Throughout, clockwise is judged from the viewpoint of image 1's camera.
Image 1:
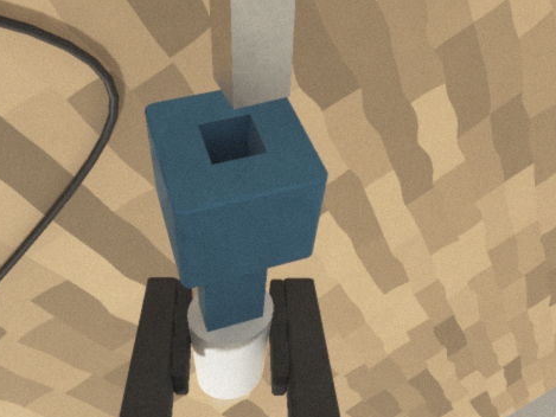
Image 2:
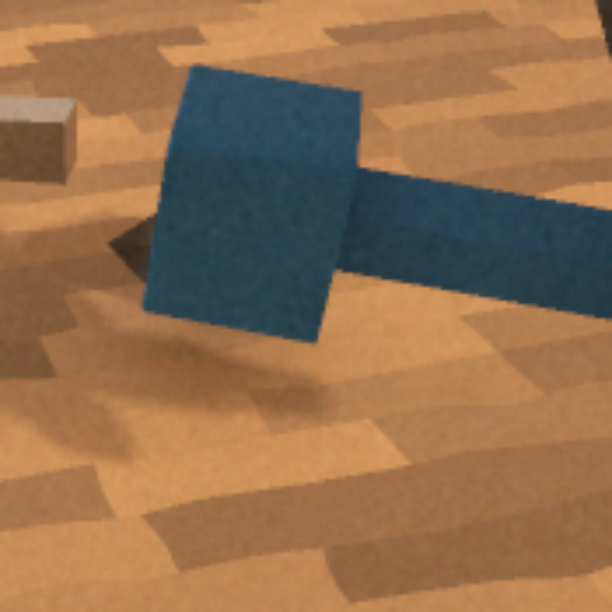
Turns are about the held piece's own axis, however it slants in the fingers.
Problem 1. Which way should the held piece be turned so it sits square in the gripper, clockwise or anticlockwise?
Clockwise
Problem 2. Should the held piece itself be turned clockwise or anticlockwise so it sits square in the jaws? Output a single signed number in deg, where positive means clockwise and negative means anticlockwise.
17
